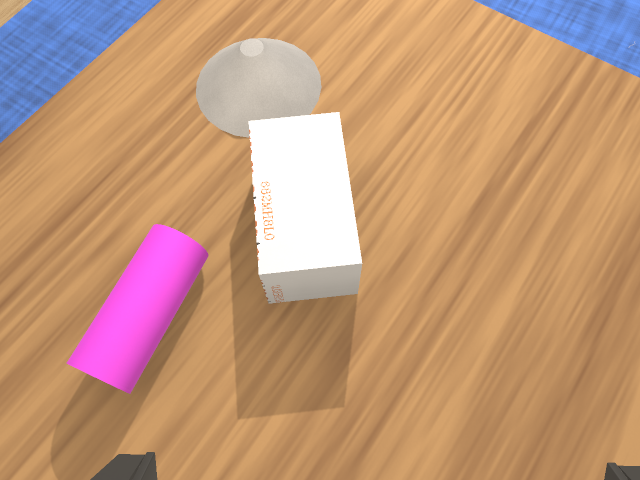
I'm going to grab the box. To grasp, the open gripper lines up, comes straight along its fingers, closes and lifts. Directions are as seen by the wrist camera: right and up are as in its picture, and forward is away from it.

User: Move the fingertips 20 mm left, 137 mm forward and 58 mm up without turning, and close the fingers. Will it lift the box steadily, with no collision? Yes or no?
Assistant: Yes

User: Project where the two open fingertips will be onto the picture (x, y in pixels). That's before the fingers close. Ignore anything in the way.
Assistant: (202, 220) and (403, 223)

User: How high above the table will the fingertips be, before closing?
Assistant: 42 mm

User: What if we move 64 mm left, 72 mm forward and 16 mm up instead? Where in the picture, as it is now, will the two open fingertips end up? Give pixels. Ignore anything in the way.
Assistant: (32, 337) and (302, 342)

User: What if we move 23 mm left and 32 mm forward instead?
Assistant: (108, 421) and (452, 429)
